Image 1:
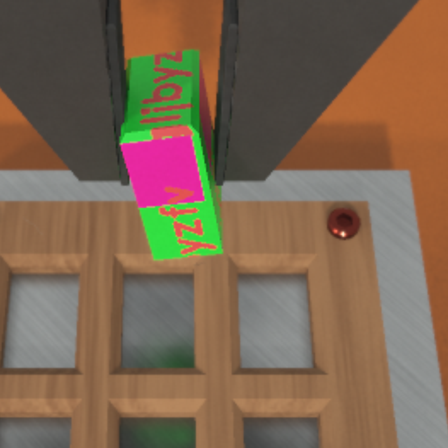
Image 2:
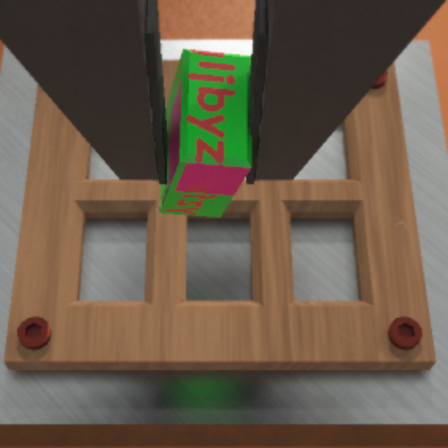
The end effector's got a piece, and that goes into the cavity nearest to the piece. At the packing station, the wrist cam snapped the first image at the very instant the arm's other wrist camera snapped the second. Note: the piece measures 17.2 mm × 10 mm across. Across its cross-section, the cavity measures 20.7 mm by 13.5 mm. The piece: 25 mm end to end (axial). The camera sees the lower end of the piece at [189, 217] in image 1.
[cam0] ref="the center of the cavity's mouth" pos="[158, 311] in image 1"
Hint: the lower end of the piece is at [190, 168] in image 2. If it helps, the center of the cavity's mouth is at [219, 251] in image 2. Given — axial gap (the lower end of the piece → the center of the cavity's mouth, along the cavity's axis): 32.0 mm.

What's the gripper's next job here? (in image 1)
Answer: Swing the piece's tail end 10° right and 13° closer to the camera, pivoting on its lower end. Move the piece 5.2 mm left. Then push it straight in.
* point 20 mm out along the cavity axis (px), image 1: [156, 261]
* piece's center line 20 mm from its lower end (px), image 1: [166, 116]
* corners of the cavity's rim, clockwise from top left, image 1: [122, 262], [194, 262], [195, 364], [119, 364]
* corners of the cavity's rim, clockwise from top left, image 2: [186, 207], [251, 207], [253, 297], [185, 297]
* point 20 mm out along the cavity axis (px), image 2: [220, 199]
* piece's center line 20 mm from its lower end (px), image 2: [212, 118]
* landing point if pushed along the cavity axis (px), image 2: [193, 256]
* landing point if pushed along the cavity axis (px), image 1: [186, 305]
